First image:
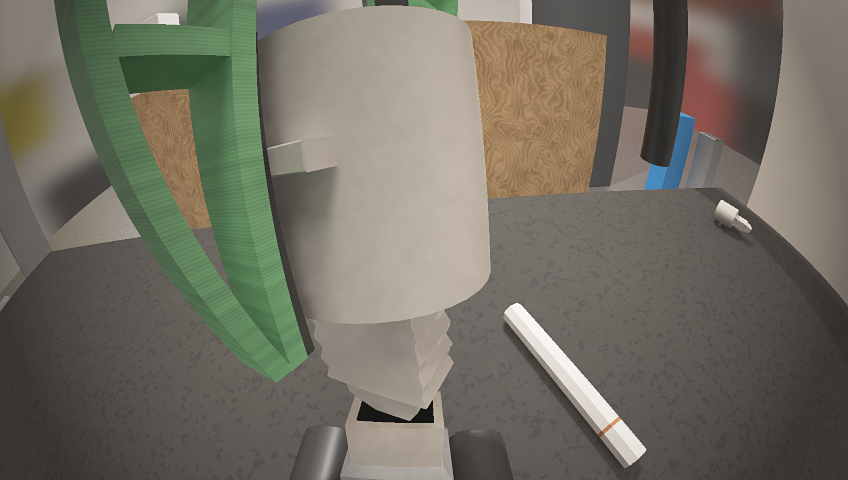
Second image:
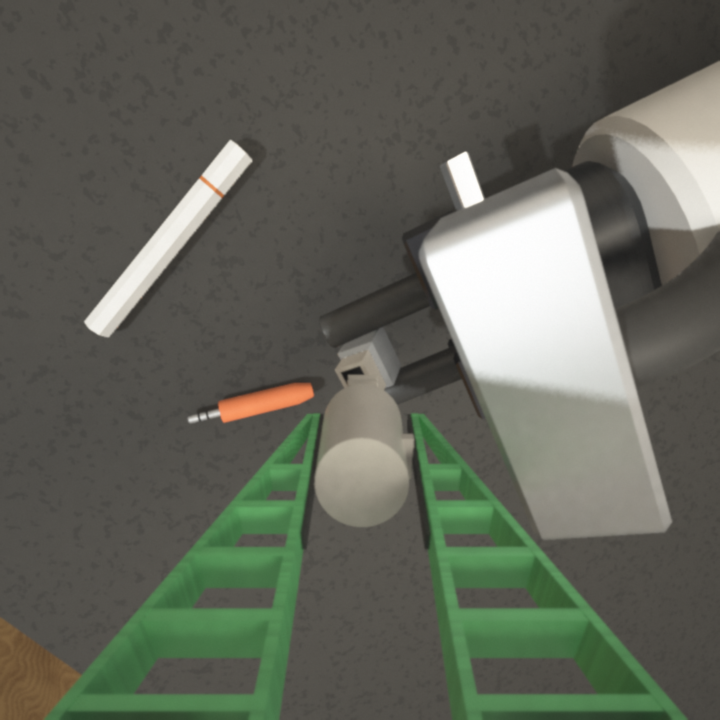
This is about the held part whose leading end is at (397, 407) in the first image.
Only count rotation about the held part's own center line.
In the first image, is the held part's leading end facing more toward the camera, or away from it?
away
